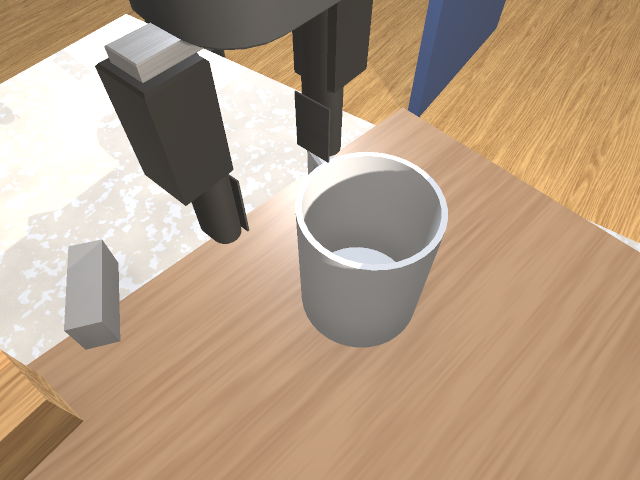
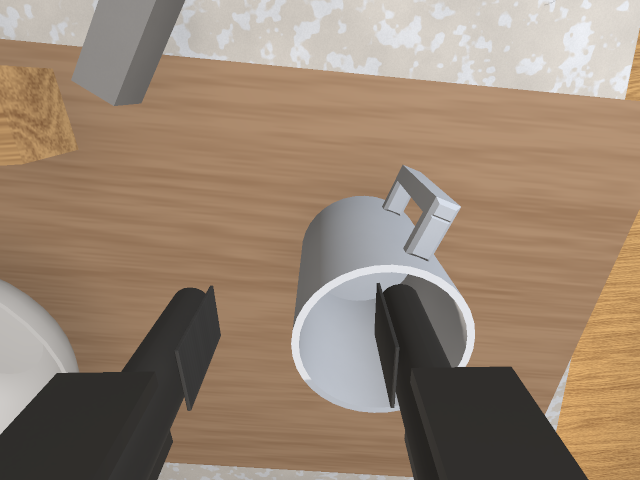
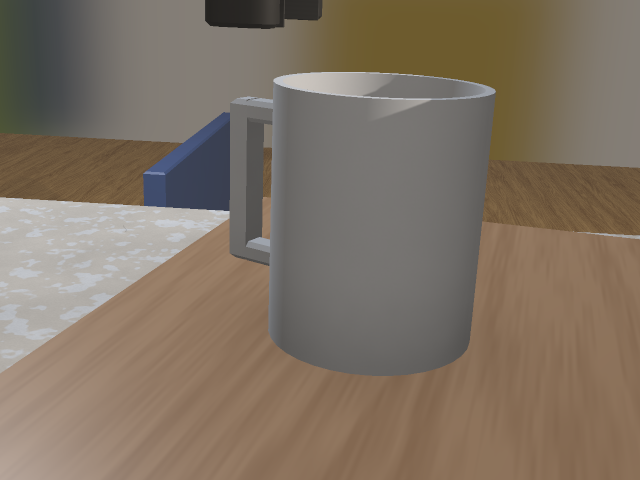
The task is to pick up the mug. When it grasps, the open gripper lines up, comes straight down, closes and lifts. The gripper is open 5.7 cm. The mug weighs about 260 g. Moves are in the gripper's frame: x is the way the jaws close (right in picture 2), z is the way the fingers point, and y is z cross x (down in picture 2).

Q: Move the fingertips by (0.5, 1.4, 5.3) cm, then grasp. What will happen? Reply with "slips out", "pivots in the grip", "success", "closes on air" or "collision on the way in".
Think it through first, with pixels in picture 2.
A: Open fingertips: (258, 274) and (369, 272)
Their height above the table: 7.0 cm
Way in: clear.
The fingers overlap it by 3.1 cm from their tips.
Width at the pads: 1.9 cm
Once gripped, the pads press on it about 5° from head-on.
Weight: about 260 g
Center of mass: (371, 274), 3.8 cm horizontally from the middle of where it's gripped
The pads can hold that.
Answer: success

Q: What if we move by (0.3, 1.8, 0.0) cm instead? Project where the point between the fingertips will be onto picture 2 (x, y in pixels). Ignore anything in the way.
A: (306, 349)

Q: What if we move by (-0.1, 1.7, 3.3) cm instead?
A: (299, 299)

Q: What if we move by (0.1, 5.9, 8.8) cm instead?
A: (310, 309)

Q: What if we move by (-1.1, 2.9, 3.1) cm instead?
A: (279, 324)
